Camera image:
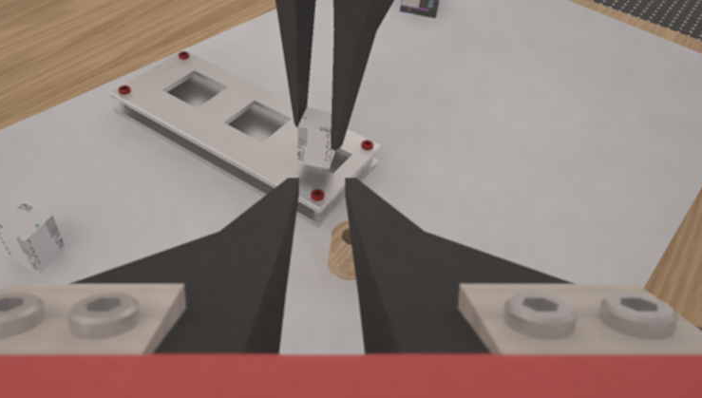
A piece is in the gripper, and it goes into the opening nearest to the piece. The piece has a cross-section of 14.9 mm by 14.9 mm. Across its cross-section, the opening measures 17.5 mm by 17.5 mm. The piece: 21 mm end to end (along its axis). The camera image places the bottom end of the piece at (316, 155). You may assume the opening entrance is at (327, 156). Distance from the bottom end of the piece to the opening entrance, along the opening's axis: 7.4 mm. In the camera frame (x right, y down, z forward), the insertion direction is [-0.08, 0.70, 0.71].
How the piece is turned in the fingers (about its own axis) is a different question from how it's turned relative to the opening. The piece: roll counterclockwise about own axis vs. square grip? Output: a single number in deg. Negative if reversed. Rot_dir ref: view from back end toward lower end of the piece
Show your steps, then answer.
Across its lower end, its midline runs from (301, 152) to (332, 158)
Square in the fingers, that would run from (305, 148) to (328, 163)
So it's rolled about 29° counterclockwise
Answer: 29

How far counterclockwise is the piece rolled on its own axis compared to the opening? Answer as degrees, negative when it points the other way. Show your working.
Across its lower end, its midline runs from (301, 152) to (332, 158)
Matched to the opening, that would run from (303, 149) to (330, 162)
So it's rolled about 20° counterclockwise
Answer: 20

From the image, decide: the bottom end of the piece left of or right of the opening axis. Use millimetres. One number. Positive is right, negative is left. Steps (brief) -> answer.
Lower end at (316, 155), opening at (327, 156)
Gap along the axis ≈ 7.4 mm
Pushed straight in, it lands at (315, 167)
Its miss has a component of 10.5 px left
Scale that way ≈ 2.1 px/mm
Offset = 10.5 / 2.1 = 5.0 mm
Answer: -5.0

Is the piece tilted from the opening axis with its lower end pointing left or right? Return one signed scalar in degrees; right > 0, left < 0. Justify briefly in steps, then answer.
Lower end at (316, 155)
20 mm back along its center line: (318, 121)
If it were straight, that would be at (320, 121)
The difference has a component of 1.5 px left
At about 2.29 px/mm, that's 1.5 / 2.29 = 0.7 mm
Its back end leans asin(0.7 / 20) = 2° that way, so its lower end points right
Answer: 2

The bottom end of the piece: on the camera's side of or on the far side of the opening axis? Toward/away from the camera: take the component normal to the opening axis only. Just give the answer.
camera's side

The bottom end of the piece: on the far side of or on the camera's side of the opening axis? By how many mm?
8.8 mm to the camera's side

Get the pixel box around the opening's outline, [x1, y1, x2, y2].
[302, 139, 352, 173]

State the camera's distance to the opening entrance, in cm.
27.0 cm

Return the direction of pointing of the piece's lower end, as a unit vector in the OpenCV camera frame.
[-0.05, 0.72, 0.70]

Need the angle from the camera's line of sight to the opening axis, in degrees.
48

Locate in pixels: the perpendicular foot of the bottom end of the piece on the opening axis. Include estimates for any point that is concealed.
(328, 144)
